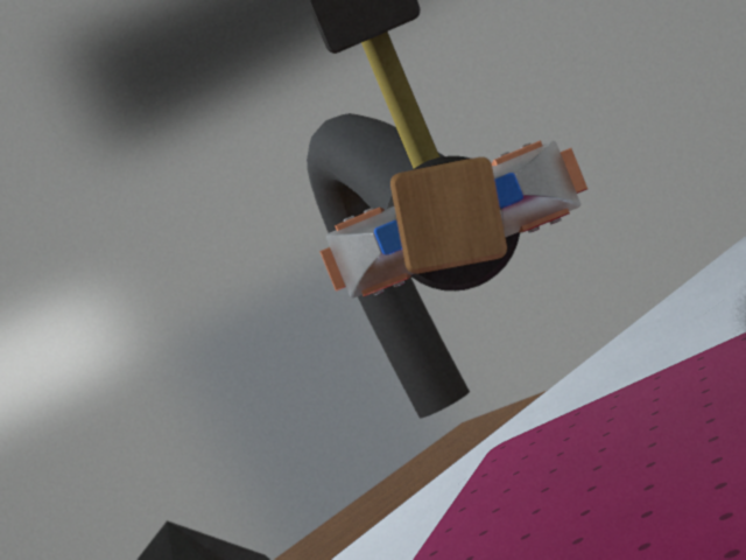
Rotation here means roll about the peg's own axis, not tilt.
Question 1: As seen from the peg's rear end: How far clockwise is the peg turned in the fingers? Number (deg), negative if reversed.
-11

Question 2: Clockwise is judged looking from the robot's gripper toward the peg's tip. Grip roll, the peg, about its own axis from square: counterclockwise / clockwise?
counterclockwise

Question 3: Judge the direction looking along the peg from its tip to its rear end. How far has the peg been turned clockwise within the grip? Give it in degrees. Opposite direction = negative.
11
